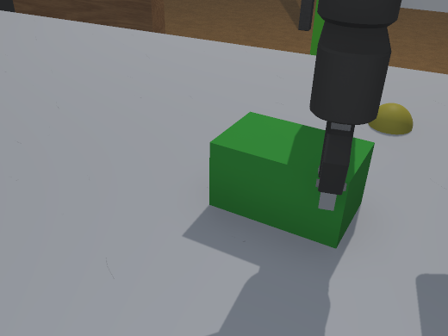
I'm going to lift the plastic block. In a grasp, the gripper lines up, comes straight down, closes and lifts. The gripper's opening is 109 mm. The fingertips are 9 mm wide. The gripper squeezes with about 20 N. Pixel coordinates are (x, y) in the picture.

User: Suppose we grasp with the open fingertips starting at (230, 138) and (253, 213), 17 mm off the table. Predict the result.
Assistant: It slips out as the fingers close.
